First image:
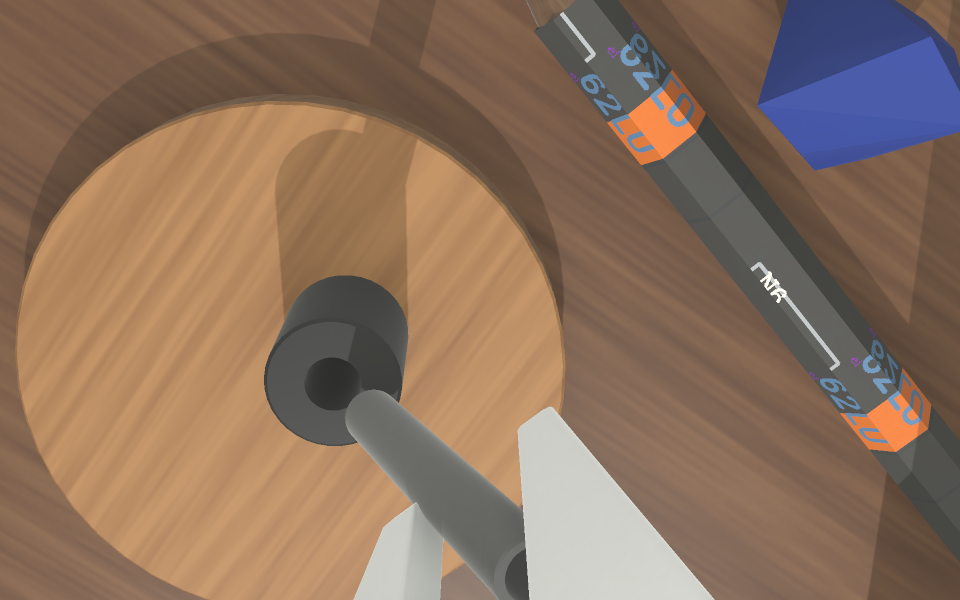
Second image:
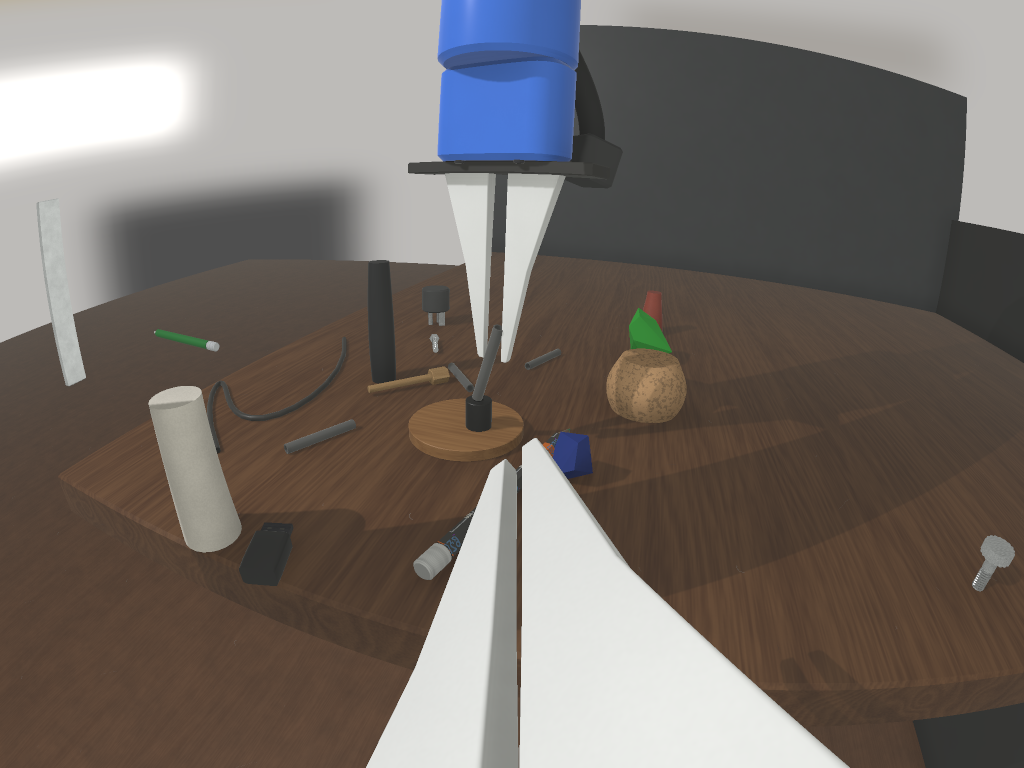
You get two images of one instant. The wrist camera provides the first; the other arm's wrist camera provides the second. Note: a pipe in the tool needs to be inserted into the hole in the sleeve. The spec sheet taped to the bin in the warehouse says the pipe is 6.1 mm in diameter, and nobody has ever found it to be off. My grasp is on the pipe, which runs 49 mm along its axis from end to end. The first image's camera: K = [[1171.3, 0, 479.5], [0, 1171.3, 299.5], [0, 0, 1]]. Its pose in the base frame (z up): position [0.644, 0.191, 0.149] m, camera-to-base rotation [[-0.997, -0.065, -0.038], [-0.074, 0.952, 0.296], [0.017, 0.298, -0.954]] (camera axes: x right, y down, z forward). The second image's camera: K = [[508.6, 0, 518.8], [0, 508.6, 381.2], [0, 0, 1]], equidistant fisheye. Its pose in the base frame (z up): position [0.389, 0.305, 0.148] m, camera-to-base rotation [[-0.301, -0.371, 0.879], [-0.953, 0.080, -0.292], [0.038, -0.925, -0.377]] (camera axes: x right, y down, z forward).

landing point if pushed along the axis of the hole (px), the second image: (477, 403)
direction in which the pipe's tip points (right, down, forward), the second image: [-0.28, 0.77, 0.57]
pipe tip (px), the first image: (372, 416)
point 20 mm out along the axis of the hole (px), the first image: (311, 459)
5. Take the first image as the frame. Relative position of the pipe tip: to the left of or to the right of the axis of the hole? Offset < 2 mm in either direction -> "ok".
right
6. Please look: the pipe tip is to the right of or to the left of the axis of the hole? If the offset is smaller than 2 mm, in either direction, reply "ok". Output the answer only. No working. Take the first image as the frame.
right
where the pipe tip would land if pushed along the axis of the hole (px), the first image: (374, 404)
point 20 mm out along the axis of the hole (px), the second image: (479, 367)
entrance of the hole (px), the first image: (332, 384)
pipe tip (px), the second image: (477, 397)
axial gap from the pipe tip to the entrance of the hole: 4 mm
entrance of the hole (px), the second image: (478, 399)
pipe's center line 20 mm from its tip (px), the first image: (422, 466)
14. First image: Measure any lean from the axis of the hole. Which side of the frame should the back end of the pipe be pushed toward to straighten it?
Left
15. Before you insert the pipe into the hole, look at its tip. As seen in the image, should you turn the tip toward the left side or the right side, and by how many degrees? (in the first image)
The right side, 16 degrees
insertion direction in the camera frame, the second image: [-0.04, 0.93, 0.38]
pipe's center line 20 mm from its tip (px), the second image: (485, 370)
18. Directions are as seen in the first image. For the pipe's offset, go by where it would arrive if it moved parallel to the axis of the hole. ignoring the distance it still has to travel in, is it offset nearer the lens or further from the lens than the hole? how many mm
further from the lens, 1 mm
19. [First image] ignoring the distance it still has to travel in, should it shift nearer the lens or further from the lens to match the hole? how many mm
nearer the lens, 1 mm
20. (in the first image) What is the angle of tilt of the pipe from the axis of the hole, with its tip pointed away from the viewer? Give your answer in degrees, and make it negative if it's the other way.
13
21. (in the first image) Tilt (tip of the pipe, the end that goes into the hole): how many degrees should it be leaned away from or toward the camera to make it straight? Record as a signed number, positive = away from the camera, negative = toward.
-13°
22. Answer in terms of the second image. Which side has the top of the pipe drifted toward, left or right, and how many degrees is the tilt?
Right, 13°
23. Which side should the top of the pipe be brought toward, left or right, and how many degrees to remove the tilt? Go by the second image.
Left, 13°
